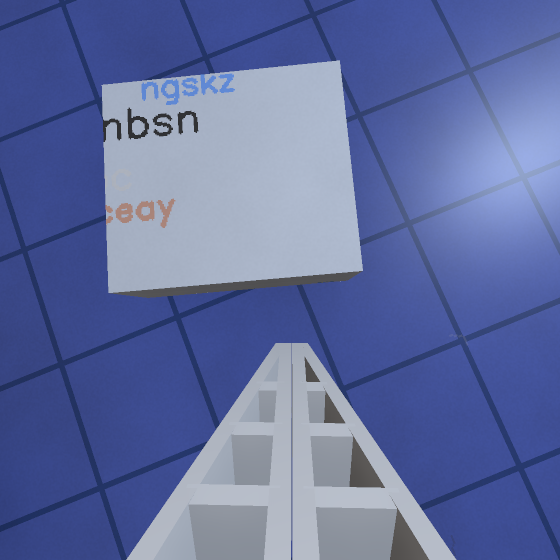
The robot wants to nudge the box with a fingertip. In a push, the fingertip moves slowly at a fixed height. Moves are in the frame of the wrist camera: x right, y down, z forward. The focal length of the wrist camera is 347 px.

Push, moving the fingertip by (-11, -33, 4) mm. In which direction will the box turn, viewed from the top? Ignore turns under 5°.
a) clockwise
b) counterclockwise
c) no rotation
c
